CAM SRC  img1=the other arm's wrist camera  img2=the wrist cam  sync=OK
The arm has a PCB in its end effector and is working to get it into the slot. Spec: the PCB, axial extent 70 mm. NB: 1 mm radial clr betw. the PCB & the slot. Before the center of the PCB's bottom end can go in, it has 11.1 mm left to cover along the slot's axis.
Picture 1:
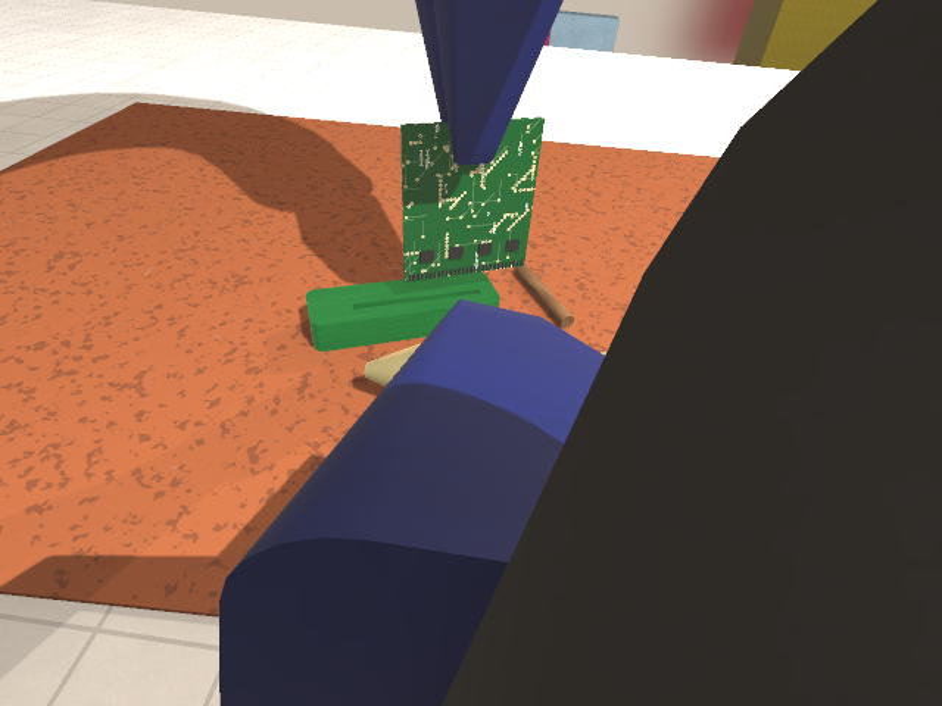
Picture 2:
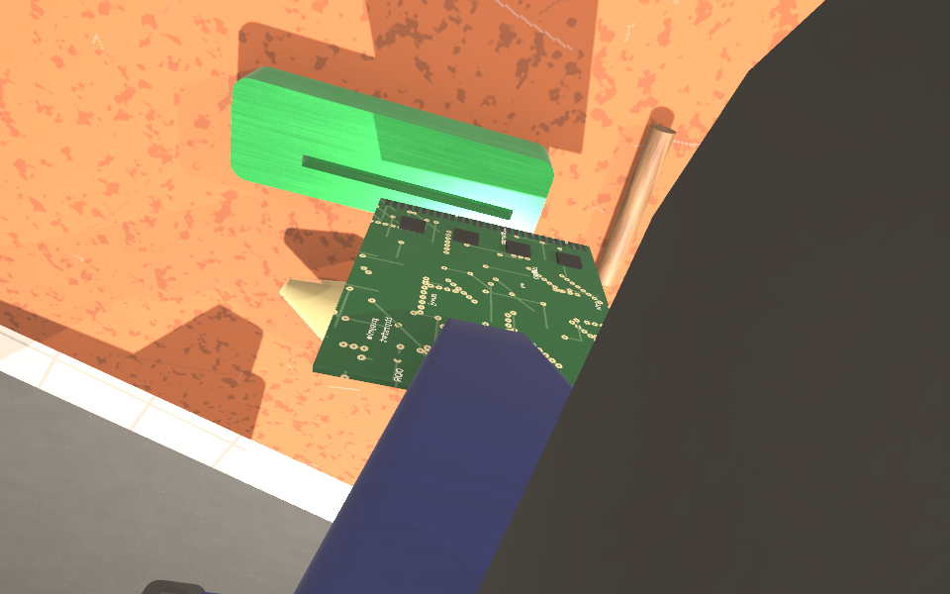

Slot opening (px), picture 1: (418, 298)
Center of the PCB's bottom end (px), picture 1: (466, 273)
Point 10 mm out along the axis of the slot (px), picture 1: (418, 281)
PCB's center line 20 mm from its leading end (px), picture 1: (468, 235)
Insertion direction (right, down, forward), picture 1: [-0.07, 0.77, 0.63]
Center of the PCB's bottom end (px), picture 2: (486, 224)
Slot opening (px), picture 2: (410, 188)
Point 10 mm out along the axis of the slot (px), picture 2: (406, 202)
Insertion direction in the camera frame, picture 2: [0.00, -0.55, 0.83]
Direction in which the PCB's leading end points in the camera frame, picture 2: [0.01, -0.55, 0.83]
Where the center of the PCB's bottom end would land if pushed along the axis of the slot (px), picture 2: (486, 208)
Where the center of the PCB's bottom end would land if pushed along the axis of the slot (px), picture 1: (464, 292)

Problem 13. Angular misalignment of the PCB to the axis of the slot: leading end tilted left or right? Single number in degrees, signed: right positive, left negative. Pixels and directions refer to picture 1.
1

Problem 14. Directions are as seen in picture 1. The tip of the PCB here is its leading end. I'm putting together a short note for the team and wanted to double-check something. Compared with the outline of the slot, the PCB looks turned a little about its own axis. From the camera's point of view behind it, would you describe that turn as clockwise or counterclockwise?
Counterclockwise

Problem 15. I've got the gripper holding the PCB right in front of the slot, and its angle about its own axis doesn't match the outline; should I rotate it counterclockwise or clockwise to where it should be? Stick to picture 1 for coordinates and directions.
Rotate it 2° clockwise.

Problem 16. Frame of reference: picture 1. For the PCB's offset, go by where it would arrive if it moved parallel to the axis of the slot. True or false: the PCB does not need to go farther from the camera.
True

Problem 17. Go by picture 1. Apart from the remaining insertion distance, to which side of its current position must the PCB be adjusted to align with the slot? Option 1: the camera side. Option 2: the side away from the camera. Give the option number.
1

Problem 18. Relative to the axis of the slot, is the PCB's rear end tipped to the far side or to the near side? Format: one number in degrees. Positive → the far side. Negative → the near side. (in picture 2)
0

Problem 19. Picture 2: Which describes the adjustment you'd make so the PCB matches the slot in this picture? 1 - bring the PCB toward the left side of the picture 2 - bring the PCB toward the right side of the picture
1

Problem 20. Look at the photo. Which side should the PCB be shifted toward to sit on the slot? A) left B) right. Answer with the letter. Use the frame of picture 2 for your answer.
A

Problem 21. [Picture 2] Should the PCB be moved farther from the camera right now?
No

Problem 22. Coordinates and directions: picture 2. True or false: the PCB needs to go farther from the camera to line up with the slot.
False
